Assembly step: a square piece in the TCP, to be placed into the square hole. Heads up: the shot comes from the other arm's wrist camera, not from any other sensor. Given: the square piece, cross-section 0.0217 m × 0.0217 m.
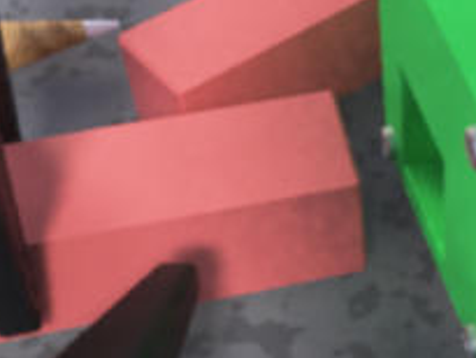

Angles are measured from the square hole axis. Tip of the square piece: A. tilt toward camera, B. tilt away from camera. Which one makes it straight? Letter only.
B
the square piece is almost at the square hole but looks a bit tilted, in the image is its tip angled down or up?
its tip is angled down.
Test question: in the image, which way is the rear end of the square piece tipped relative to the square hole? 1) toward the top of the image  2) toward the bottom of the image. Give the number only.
1
